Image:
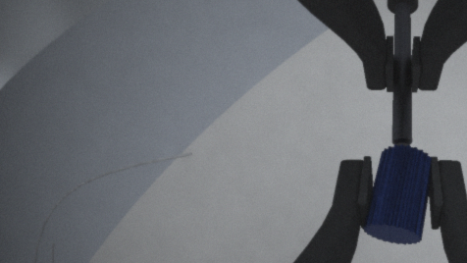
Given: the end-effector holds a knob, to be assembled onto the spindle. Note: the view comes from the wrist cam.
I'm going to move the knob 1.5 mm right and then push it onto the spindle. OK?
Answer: Not yet. That move goes the wrong way. Tilt the knob's tail end 10° right and 12° farther from the camera, pivoting on its leading end. Move the knob 1.5 mm left. Then guide it straight on.

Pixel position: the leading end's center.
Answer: (407, 159)

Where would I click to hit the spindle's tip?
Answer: (402, 145)

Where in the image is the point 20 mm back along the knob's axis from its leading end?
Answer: (394, 224)

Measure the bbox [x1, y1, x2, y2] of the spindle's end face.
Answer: [395, 142, 409, 147]

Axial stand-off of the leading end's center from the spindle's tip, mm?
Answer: 4.6 mm

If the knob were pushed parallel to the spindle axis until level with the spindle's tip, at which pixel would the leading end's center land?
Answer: (407, 145)
